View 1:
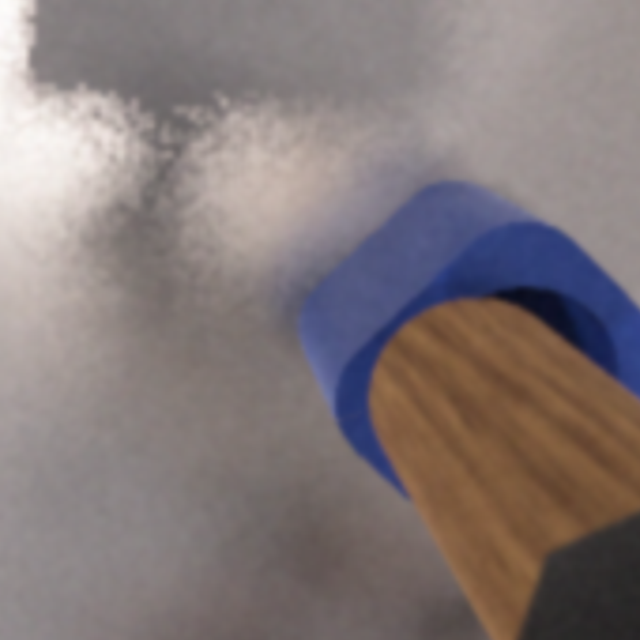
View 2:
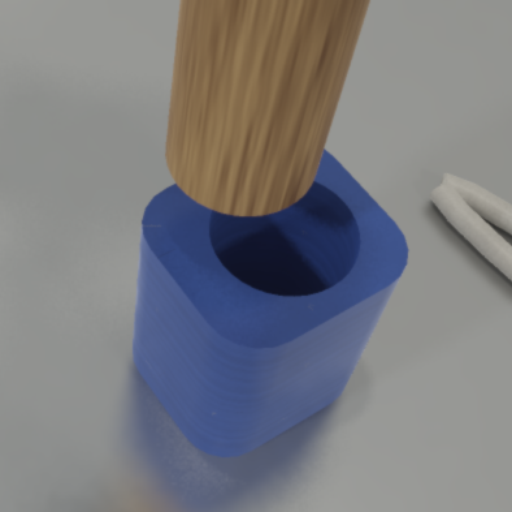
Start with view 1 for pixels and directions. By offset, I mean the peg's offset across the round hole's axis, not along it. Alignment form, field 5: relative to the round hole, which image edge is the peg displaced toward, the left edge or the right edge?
Left edge
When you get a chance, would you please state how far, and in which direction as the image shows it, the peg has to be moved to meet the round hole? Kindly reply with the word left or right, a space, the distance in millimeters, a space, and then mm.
right 11.4 mm
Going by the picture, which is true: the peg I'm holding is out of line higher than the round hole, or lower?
higher
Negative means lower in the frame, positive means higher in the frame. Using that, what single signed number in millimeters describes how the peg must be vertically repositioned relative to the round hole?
-3.0 mm
